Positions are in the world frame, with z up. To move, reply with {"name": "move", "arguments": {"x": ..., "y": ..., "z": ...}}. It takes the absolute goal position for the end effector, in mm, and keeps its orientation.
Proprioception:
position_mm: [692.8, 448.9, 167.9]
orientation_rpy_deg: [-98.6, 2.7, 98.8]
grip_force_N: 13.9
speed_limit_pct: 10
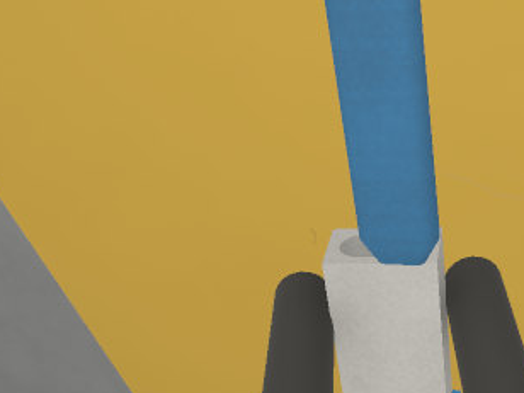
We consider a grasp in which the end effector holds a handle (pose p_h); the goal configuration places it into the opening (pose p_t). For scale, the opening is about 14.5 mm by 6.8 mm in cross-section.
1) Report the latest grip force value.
13.9 N

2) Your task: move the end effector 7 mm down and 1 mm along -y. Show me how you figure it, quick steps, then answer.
Now at [692.8, 448.9, 167.9]
Move by [0.0, -1.0, -7.0]
x: 692.8 + 0.0 = 692.8
y: 448.9 - 1.0 = 447.9
z: 167.9 - 7.0 = 160.9
So: {"name": "move", "arguments": {"x": 692.8, "y": 447.9, "z": 160.9}}
